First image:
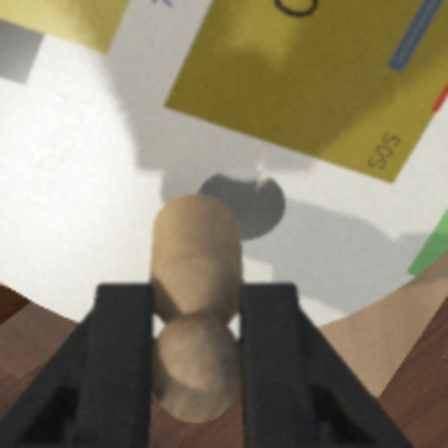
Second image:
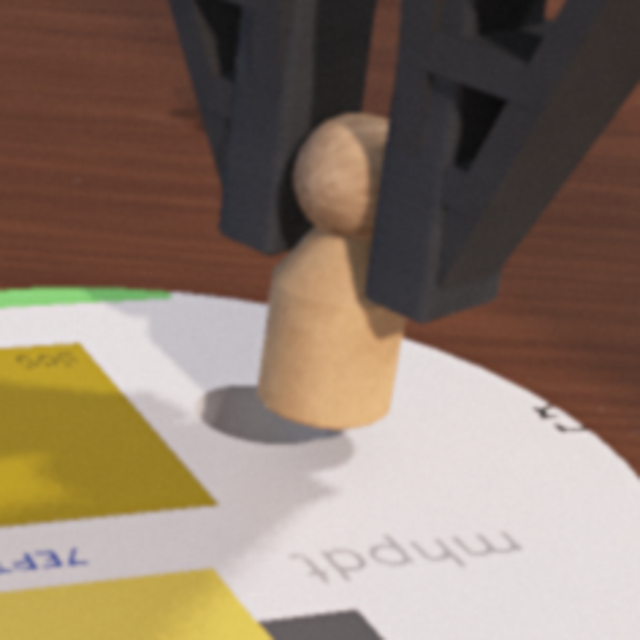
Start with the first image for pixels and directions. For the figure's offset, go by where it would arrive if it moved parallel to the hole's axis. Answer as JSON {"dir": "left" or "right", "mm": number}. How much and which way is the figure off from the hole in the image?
{"dir": "left", "mm": 6}
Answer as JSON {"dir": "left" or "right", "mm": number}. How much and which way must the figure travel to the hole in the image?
{"dir": "right", "mm": 6}
